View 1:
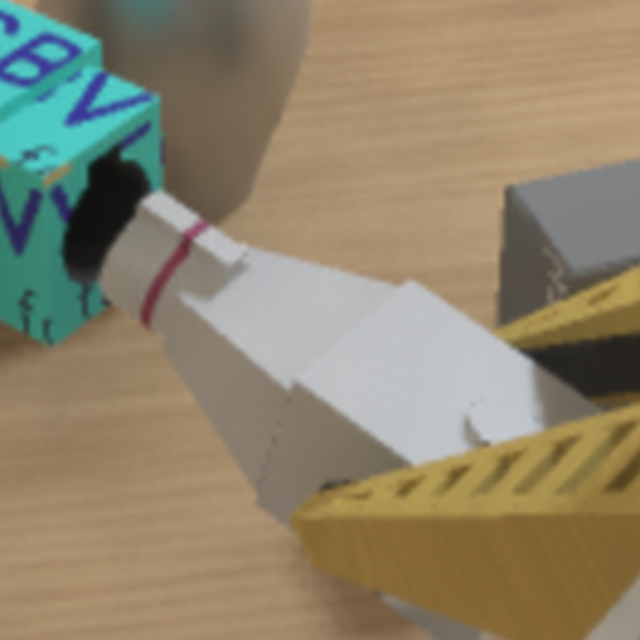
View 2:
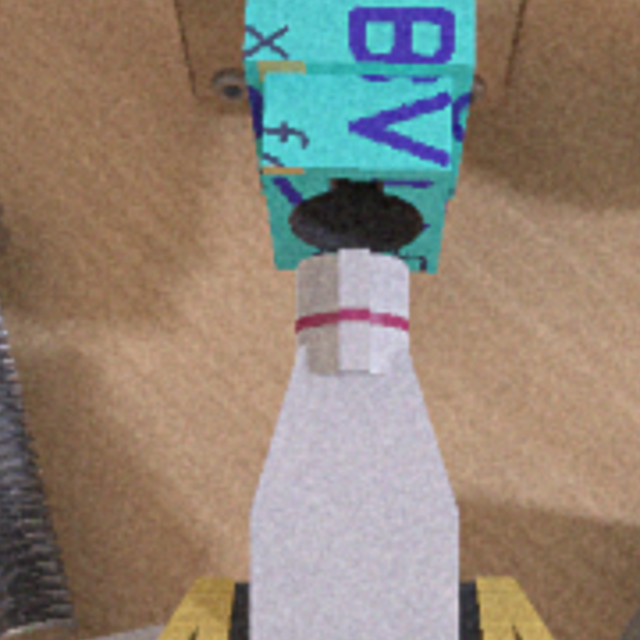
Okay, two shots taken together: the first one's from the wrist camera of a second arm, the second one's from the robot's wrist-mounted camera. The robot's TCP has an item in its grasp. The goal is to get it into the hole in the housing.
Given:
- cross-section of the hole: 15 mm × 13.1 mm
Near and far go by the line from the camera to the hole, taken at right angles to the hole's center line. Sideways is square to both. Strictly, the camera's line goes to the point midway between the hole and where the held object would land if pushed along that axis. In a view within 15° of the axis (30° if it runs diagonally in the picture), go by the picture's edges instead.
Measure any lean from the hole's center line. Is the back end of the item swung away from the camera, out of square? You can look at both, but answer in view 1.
Yes

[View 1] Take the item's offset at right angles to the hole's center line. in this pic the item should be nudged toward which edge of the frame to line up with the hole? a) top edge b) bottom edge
a

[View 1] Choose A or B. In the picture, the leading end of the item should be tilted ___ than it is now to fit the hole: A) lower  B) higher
A

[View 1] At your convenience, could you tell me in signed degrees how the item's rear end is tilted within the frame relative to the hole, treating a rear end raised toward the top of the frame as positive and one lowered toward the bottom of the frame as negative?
-9°

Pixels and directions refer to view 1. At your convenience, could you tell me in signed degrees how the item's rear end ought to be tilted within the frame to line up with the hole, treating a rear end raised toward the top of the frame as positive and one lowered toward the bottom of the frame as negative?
+9°
